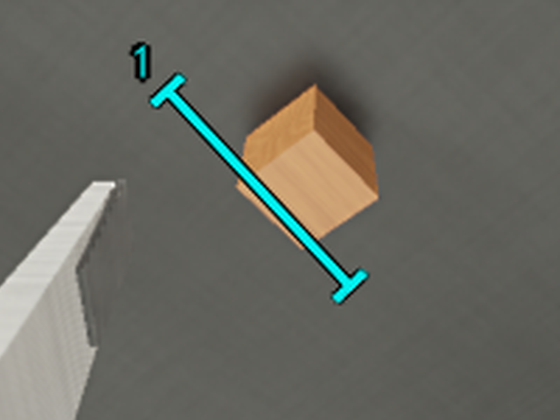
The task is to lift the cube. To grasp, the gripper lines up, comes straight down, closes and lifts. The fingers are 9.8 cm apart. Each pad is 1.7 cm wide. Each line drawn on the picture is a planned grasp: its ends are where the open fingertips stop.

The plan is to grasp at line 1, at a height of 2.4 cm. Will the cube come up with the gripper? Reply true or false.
true
